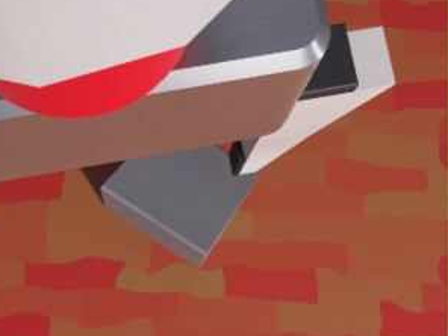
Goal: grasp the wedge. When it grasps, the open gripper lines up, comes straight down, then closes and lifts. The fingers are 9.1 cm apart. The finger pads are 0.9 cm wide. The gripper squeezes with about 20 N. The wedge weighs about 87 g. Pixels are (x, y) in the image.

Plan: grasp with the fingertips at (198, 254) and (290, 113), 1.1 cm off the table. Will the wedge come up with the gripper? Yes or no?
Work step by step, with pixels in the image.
Way in: a finger hits the wedge at (193, 243).
Answer: No
